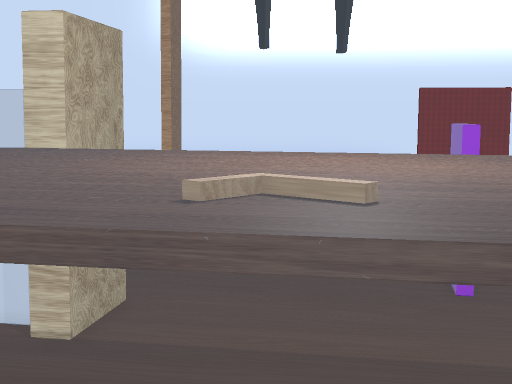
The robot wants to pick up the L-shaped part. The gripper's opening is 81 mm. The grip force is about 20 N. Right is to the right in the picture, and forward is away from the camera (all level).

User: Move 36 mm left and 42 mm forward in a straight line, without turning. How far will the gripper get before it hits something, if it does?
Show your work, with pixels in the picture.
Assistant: Path of the gripper's tip: (304, 51) to (266, 54)
Height above the table: 147 mm to 147 mm
Nothing is in the way.
Answer: All the way
